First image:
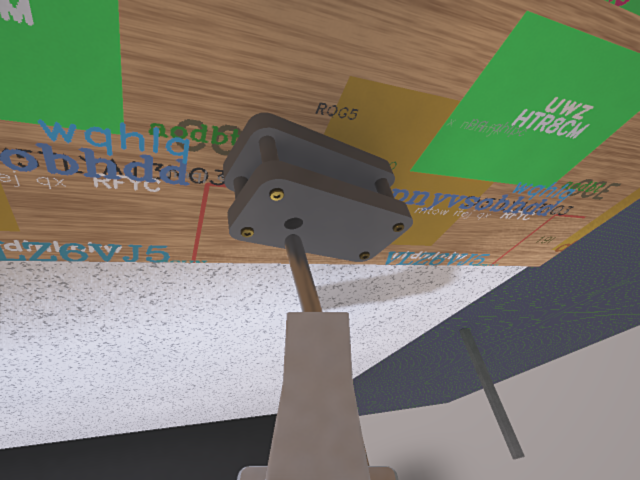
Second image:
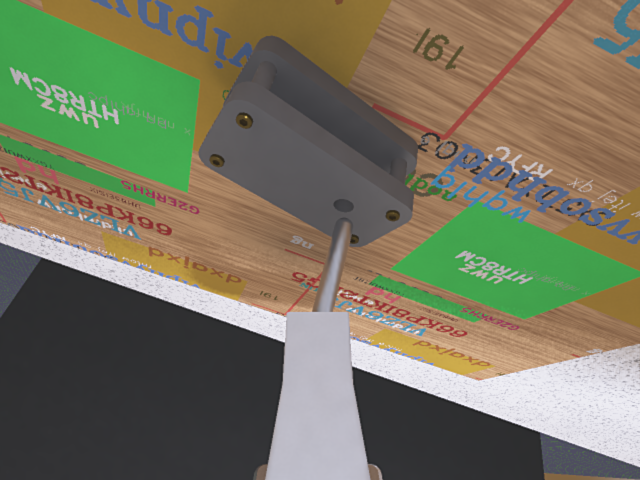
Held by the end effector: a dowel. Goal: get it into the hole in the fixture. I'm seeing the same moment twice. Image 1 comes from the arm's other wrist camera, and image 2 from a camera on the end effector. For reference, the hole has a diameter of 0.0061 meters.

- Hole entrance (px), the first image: (293, 223)
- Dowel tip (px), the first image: (291, 236)
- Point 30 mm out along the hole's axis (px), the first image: (311, 311)
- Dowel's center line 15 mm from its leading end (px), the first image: (302, 275)
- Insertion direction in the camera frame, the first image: [-0.20, -0.82, 0.54]
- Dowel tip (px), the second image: (345, 219)
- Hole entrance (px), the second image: (343, 205)
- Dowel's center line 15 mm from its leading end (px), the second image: (333, 266)
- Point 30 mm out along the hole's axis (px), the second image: (324, 297)
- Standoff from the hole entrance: 4.7 mm
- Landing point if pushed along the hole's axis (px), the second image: (348, 206)
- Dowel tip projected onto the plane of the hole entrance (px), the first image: (289, 224)

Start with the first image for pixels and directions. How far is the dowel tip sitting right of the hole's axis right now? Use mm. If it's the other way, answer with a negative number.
-1.4

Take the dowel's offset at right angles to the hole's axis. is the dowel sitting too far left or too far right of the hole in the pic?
too far left

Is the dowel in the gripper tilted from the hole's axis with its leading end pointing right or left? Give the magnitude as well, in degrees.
3 degrees left

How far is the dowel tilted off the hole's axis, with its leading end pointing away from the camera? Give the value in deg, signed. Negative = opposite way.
6

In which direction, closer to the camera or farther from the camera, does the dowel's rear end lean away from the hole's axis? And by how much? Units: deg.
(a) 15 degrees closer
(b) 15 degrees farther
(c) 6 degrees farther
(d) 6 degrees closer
d
